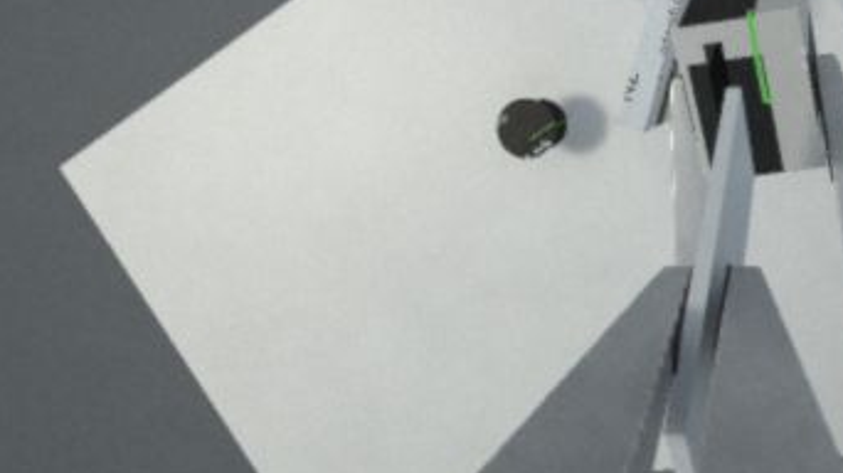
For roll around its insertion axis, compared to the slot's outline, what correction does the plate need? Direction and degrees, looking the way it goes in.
Counterclockwise 4°
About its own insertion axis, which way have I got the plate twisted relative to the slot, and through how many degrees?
Clockwise, through 4 degrees.
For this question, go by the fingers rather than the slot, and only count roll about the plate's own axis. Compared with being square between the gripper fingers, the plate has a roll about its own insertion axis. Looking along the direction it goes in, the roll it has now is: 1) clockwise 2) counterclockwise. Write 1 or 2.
2
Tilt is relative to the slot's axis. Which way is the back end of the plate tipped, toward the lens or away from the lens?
Away from the lens
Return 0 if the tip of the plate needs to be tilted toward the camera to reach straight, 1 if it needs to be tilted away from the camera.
1
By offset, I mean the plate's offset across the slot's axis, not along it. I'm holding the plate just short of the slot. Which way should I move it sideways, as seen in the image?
Left.
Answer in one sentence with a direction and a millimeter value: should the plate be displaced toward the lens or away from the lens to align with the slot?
It should be displaced 2.5 mm toward the lens.
